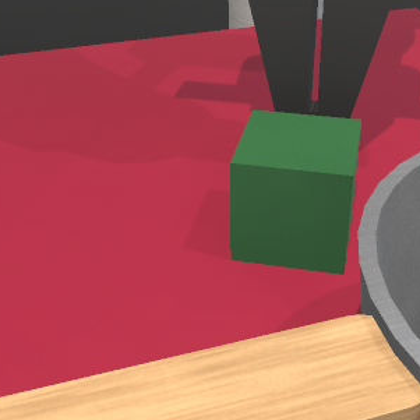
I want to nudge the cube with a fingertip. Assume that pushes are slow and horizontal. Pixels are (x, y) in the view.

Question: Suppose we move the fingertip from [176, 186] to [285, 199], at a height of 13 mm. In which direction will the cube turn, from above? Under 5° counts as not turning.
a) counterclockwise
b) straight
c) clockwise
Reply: b
